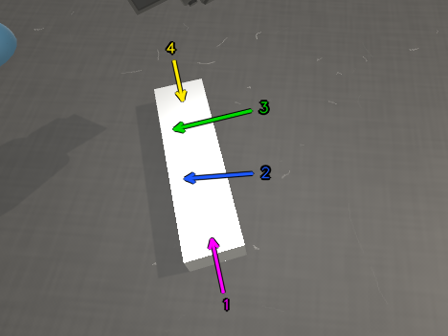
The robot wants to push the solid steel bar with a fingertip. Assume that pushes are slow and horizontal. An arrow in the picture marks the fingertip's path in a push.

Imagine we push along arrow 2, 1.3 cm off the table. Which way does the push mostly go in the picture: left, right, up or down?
left

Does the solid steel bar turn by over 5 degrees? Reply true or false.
true
